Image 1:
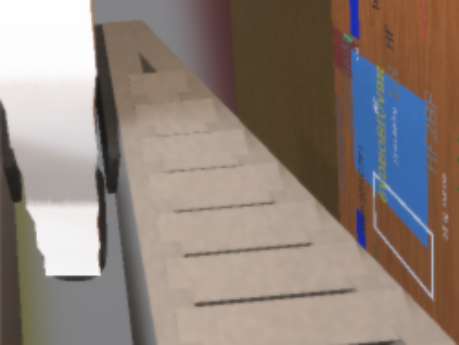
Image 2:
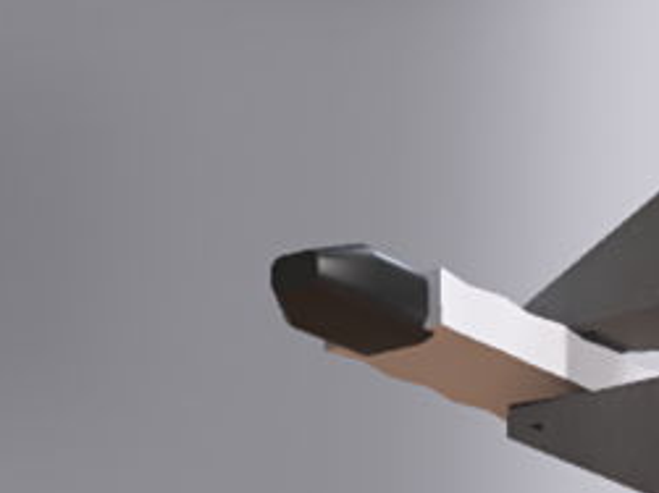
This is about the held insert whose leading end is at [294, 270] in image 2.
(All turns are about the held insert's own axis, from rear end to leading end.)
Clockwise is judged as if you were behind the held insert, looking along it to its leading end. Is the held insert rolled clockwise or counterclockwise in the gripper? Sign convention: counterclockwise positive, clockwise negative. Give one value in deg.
-5

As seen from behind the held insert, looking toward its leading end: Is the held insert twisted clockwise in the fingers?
Yes
